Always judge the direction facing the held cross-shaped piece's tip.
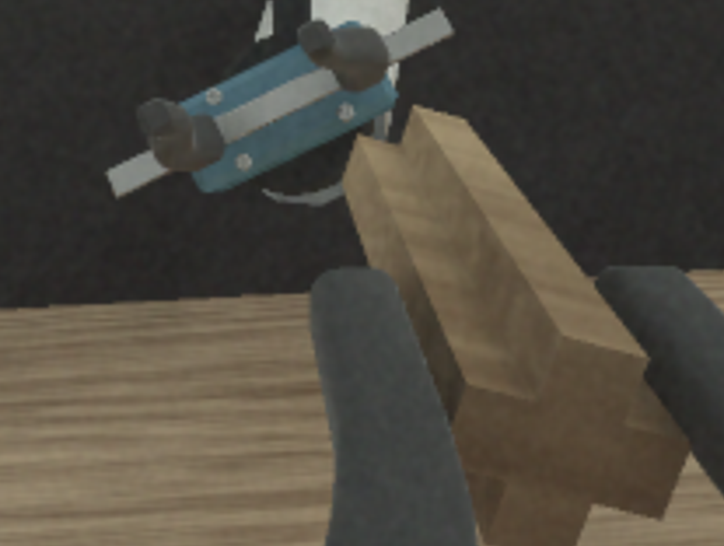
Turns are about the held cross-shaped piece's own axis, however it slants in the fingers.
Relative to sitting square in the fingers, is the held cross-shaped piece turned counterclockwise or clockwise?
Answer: counterclockwise
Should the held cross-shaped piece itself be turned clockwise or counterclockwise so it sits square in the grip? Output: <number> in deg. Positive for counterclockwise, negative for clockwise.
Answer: -16
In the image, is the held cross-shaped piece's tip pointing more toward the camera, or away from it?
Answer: away
